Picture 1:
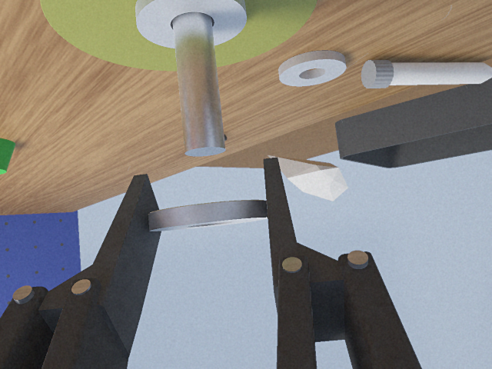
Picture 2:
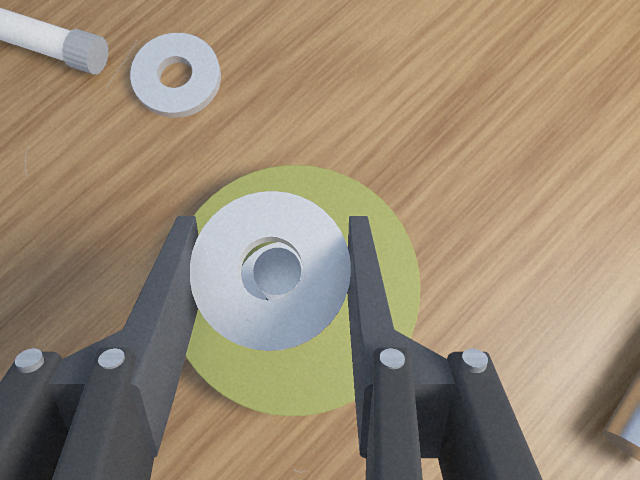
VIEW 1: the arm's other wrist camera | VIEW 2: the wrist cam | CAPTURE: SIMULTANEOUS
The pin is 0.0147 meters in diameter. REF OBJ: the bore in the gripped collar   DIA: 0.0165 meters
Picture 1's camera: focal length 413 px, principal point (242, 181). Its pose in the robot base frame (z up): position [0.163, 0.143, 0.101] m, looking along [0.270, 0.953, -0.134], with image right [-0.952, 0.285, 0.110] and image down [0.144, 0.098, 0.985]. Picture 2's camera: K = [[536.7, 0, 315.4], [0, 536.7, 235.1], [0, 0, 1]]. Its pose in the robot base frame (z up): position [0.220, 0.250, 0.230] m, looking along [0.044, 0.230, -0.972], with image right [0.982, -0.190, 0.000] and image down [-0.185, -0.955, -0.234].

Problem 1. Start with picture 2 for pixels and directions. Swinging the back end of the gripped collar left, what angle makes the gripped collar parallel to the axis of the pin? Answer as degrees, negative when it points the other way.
0
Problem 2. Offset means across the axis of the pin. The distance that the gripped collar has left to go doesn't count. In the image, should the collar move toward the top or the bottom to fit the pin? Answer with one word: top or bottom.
top
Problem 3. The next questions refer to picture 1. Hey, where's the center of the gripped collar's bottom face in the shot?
(208, 208)
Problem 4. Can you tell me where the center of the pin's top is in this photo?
(205, 151)
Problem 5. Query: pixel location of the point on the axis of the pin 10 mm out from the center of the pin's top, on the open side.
(208, 179)
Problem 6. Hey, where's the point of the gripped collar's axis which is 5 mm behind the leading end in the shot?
(210, 222)
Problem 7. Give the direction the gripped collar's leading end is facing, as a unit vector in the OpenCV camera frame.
[-0.11, -0.98, 0.13]
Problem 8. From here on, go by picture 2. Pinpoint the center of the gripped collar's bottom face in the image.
(272, 271)
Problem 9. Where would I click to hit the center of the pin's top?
(277, 271)
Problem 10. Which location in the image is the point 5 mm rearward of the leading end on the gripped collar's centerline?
(270, 268)
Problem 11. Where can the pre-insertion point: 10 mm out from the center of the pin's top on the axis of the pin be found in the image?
(274, 265)
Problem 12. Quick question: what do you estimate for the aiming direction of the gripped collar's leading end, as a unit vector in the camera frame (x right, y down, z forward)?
[0.00, 0.23, 0.97]
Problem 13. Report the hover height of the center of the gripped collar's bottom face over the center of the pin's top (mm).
21 mm
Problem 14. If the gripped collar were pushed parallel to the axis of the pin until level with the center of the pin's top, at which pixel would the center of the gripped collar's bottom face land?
(277, 283)
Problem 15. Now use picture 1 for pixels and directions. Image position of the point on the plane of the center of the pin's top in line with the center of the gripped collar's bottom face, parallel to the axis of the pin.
(203, 149)
